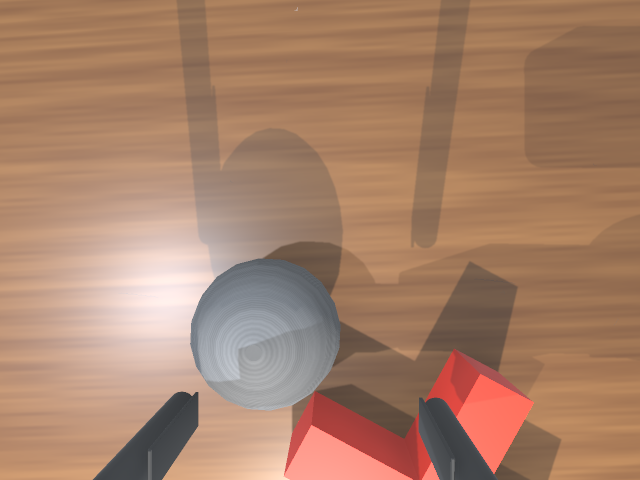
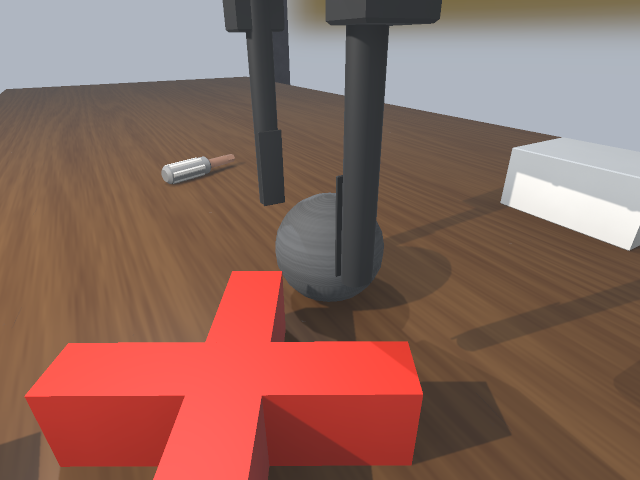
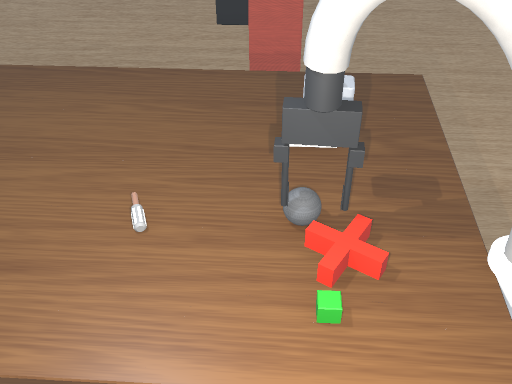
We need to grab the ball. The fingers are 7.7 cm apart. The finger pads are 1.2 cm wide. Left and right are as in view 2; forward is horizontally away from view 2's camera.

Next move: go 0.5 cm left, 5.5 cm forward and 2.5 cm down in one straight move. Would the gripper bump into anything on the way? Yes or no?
Yes
